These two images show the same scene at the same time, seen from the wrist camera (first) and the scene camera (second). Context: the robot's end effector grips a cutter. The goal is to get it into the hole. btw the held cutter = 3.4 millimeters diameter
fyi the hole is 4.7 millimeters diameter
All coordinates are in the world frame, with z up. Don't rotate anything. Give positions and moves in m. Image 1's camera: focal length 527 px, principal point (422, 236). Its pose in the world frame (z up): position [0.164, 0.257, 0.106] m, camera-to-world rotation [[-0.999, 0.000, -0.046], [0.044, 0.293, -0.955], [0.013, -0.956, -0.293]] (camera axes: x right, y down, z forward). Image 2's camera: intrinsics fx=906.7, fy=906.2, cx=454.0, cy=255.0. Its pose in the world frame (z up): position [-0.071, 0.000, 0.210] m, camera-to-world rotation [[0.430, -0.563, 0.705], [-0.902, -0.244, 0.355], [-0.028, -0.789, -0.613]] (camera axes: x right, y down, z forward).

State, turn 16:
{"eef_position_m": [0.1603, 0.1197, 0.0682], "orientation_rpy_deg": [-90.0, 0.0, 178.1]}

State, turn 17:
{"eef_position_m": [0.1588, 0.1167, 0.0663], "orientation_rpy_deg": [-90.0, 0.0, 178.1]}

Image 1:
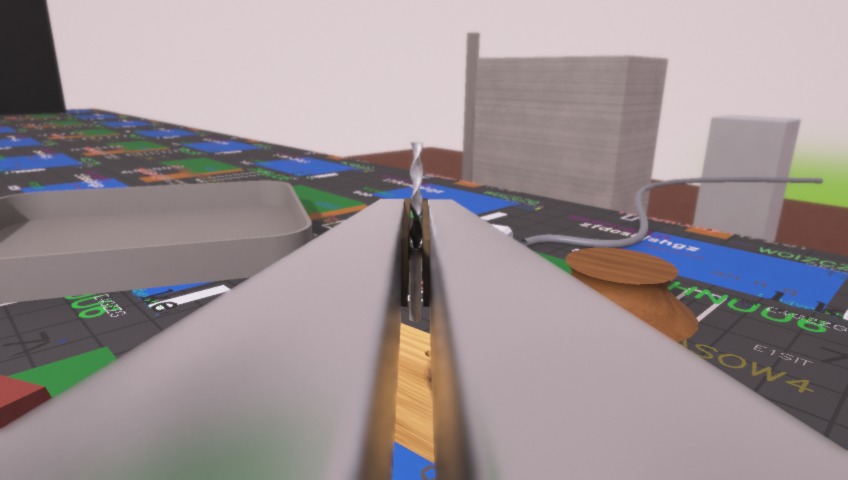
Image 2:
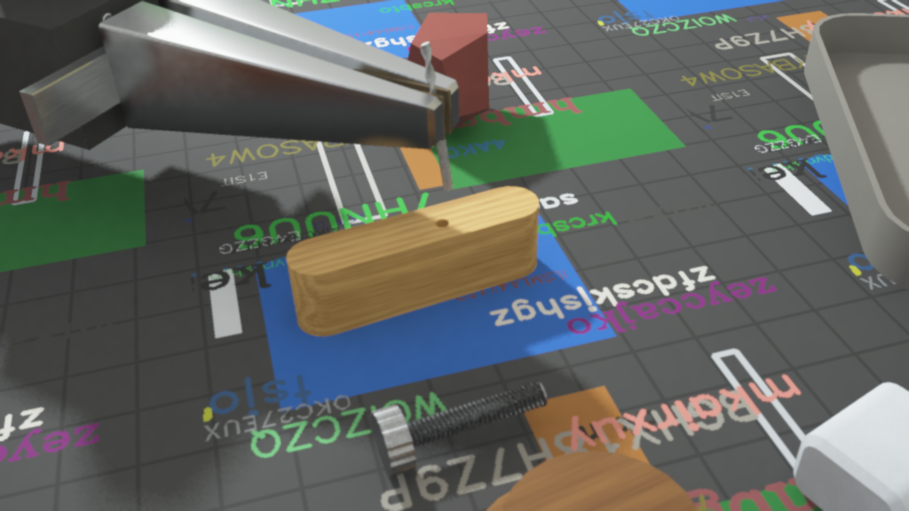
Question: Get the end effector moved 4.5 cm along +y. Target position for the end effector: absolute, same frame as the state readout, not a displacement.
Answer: [0.1588, 0.1617, 0.0663]

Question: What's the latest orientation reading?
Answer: [-90.0, 0.0, 178.1]

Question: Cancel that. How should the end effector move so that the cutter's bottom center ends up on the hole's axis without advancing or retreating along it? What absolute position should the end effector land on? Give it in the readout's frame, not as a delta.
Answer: [0.1534, 0.1168, 0.0663]
